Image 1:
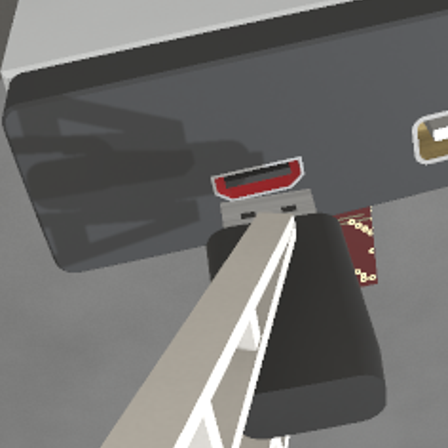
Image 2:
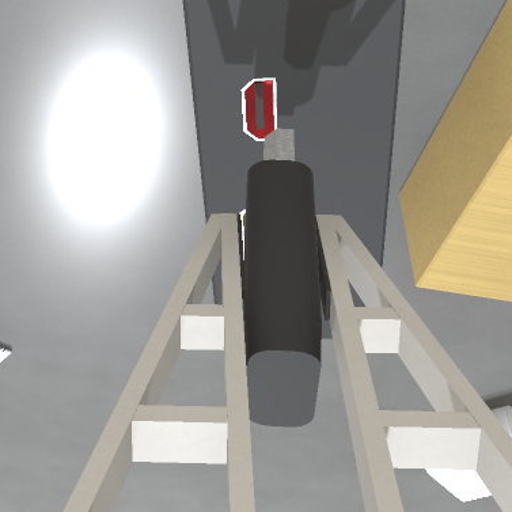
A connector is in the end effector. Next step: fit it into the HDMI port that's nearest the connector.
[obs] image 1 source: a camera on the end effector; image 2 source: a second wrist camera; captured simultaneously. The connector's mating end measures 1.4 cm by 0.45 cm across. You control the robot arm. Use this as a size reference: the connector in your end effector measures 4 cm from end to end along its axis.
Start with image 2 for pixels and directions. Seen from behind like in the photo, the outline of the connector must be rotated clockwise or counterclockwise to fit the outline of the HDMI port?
counterclockwise
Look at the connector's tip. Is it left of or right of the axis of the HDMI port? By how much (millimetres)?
right, 3 mm
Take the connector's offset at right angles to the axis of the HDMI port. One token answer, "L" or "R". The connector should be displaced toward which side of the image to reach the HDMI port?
L
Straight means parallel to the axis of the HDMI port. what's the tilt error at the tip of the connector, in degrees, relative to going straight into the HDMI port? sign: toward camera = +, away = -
-2°
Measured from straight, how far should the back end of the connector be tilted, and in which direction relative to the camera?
2°, away from the camera
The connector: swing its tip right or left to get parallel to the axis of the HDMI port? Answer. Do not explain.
left
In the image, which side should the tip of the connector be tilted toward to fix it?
Left
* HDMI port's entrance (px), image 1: (258, 180)
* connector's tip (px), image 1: (266, 206)
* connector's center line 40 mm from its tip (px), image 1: (311, 406)
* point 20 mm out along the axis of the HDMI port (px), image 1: (278, 256)
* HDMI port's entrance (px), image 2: (259, 110)
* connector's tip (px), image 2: (277, 157)
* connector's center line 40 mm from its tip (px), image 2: (281, 388)
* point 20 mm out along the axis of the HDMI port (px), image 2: (263, 204)
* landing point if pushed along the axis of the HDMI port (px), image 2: (274, 110)
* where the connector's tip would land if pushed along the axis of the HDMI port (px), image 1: (256, 168)
